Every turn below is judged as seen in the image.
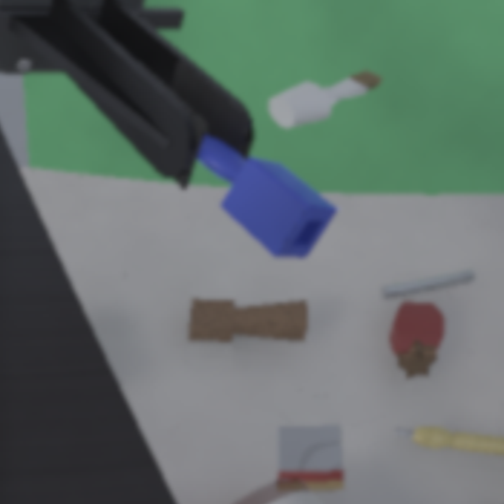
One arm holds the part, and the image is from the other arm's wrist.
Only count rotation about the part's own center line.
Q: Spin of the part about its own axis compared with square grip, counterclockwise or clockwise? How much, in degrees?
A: 19.0 deg clockwise
